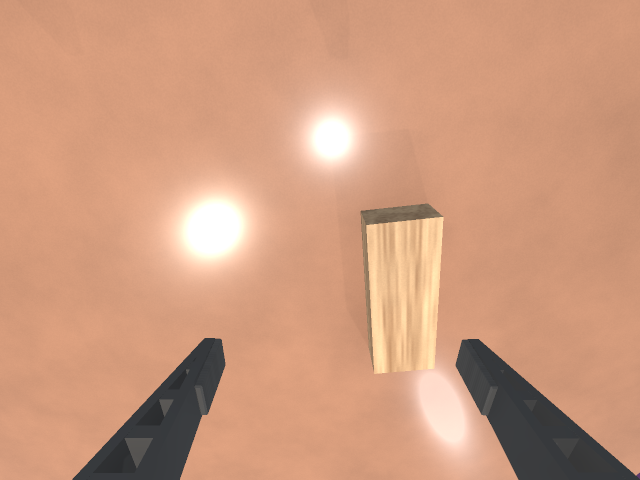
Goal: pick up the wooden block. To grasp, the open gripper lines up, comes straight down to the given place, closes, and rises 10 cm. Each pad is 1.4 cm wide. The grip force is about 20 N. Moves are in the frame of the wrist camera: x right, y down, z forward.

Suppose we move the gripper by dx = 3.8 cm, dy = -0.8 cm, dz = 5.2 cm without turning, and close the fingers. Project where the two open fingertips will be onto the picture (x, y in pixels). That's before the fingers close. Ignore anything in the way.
(319, 303) and (481, 303)

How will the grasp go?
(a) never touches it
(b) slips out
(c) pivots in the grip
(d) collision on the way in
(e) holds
e

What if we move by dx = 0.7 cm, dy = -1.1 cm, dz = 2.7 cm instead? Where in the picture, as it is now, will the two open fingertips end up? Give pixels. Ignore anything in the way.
(255, 308) and (445, 308)
